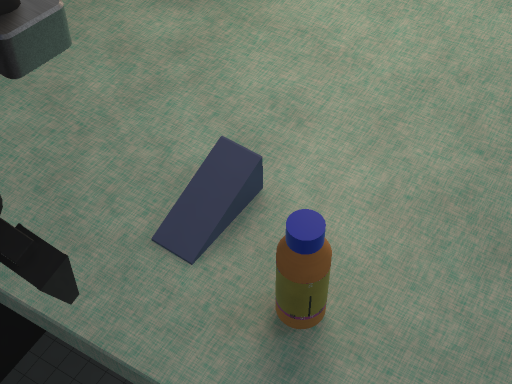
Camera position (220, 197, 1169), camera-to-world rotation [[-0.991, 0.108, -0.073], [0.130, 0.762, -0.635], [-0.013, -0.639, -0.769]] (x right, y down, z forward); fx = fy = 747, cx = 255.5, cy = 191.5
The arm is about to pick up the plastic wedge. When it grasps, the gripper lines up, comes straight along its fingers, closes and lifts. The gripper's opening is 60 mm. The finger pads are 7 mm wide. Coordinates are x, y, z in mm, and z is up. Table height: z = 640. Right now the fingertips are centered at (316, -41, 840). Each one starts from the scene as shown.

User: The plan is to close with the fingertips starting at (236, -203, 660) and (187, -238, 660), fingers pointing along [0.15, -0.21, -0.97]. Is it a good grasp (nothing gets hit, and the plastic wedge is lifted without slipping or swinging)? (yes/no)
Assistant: no

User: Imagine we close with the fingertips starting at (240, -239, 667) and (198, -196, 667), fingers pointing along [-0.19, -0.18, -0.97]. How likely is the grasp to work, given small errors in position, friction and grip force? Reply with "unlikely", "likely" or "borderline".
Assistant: unlikely

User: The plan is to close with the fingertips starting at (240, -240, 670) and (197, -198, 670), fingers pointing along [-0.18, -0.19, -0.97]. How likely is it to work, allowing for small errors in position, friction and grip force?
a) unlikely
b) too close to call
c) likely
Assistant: a

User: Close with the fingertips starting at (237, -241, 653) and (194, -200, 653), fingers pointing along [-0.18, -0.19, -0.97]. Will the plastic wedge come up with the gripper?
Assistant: Yes.
